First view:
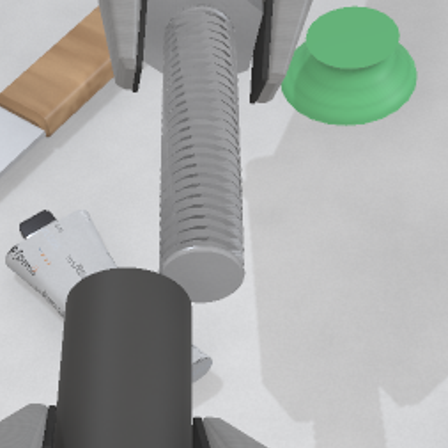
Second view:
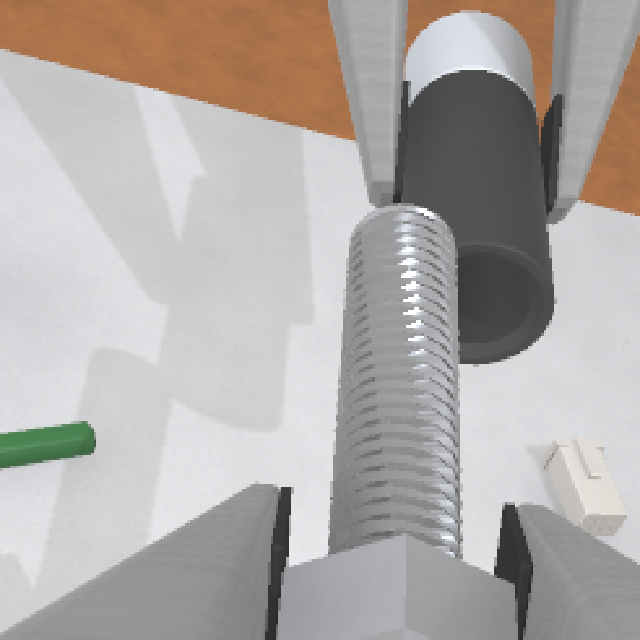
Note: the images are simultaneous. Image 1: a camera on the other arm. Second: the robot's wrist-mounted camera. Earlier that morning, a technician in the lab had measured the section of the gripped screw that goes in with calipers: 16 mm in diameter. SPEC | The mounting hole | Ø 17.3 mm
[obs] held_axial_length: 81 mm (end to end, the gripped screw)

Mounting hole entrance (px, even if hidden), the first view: (128, 307)
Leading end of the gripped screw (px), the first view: (201, 278)
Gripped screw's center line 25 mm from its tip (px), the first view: (200, 177)
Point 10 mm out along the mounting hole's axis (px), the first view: (130, 266)
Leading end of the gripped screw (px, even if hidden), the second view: (402, 246)
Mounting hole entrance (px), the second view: (476, 307)
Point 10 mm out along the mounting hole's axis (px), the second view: (477, 351)
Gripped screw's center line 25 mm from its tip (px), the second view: (399, 362)
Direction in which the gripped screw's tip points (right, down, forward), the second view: [0.03, -0.77, 0.64]
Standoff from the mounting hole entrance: 0.1 mm
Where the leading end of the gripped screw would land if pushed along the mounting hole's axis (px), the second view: (402, 246)
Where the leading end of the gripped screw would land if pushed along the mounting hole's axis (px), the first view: (201, 278)

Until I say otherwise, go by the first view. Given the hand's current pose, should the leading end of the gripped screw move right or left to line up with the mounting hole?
Left

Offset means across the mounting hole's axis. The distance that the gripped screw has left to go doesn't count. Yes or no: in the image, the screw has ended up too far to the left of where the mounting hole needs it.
No

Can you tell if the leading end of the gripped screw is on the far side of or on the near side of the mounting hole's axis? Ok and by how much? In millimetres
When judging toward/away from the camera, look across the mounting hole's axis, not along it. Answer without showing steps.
8.6 mm to the near side

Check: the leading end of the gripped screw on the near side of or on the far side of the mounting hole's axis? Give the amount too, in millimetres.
8.6 mm to the near side

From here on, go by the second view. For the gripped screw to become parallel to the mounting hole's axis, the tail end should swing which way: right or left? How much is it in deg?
0°
